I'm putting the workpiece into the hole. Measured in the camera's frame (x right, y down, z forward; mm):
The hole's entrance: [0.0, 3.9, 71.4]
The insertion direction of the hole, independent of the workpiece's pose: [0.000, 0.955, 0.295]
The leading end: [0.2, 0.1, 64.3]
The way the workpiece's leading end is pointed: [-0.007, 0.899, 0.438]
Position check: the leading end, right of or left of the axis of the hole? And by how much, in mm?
0.2 mm right

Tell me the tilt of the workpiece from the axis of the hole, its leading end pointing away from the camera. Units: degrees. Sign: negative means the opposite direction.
+9

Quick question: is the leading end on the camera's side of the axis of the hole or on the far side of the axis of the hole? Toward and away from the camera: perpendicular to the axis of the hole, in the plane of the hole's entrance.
Camera's side
